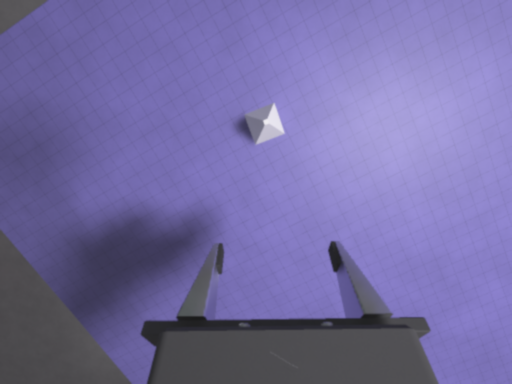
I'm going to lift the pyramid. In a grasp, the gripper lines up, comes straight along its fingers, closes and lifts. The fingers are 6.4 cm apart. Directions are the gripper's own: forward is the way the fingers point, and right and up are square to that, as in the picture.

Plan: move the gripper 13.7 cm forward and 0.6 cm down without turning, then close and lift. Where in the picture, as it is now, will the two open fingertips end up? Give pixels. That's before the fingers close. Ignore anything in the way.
(236, 137) and (298, 136)

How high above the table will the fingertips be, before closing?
2.1 cm

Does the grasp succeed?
No.

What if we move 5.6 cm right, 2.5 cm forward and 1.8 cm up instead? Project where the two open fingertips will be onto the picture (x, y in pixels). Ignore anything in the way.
(313, 195) and (415, 193)

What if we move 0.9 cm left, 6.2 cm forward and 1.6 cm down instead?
(222, 194) and (298, 193)

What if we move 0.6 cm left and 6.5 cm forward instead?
(223, 177) and (302, 176)

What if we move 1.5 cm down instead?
(226, 260) and (324, 258)
